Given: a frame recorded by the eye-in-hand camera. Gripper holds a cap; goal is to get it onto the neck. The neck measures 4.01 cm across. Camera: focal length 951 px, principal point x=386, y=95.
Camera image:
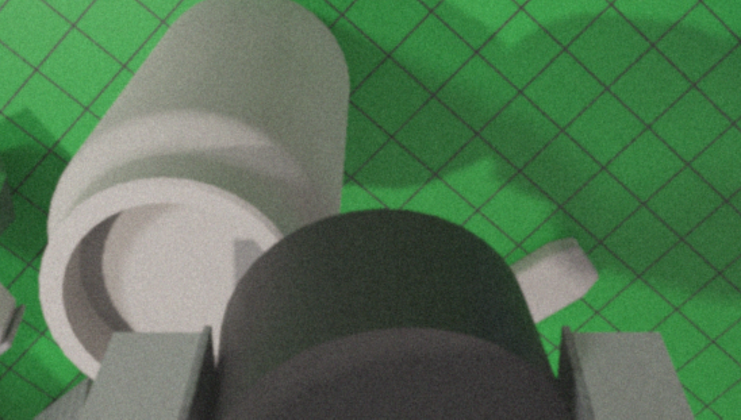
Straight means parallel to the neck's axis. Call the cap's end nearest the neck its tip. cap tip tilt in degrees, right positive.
-5

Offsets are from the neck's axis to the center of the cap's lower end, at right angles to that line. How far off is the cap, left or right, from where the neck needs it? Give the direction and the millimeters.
31 mm right

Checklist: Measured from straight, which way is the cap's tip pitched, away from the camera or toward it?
The tip is pitched 2° toward the camera.
